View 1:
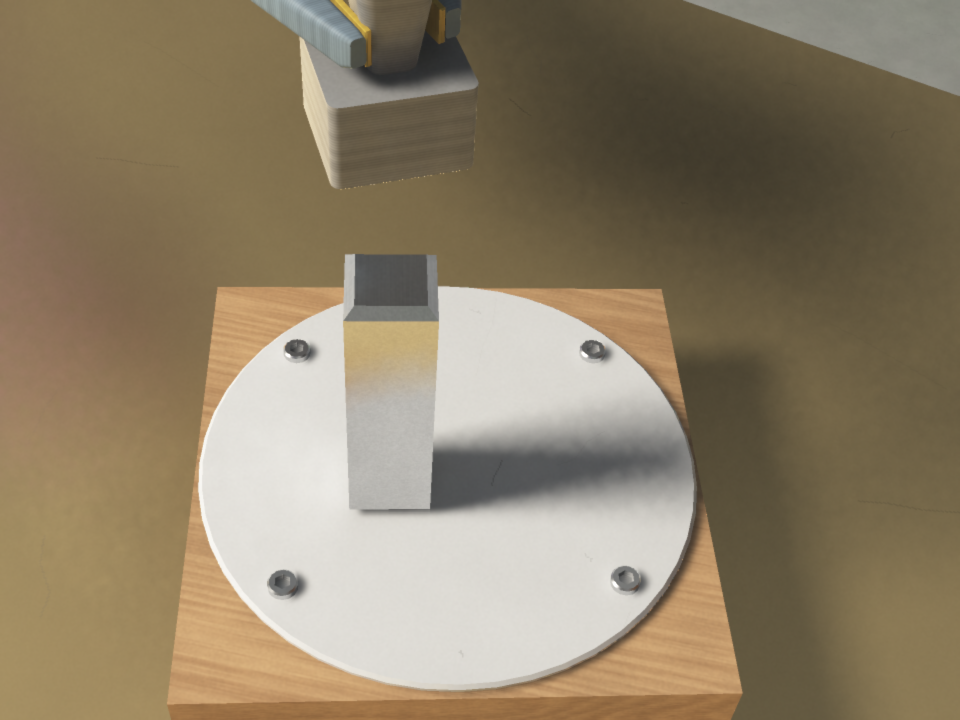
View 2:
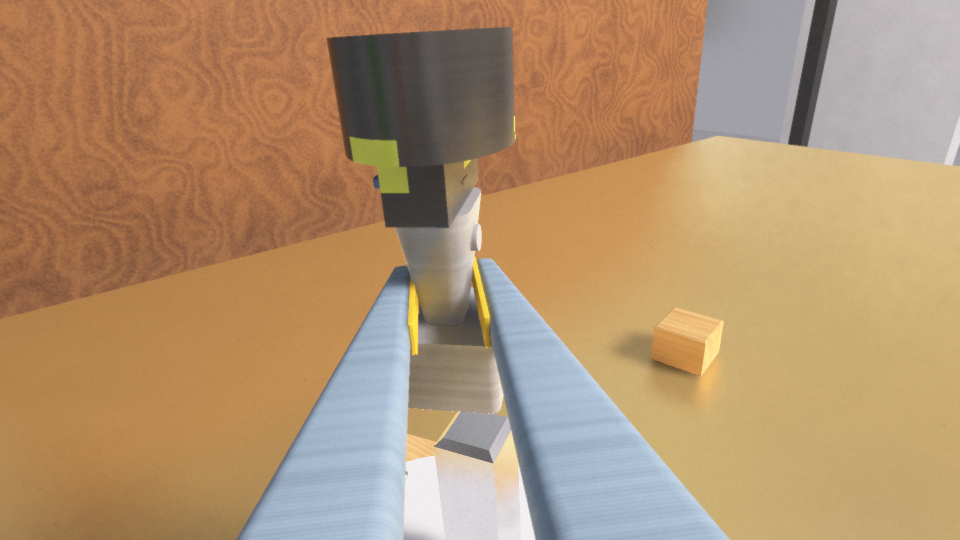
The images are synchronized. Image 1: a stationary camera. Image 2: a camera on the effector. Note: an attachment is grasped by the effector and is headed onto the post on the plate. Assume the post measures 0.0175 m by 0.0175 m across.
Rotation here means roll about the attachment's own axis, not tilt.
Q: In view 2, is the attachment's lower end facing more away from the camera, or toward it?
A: away
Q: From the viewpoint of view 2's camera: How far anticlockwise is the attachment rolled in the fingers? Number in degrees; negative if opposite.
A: -15
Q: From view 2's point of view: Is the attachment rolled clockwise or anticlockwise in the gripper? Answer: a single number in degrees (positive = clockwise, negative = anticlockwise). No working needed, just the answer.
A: 15
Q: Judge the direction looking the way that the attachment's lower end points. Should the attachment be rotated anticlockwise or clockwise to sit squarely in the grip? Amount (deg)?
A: anticlockwise, 15 degrees
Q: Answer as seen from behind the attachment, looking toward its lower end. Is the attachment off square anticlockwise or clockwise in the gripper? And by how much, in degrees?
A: clockwise, 15 degrees
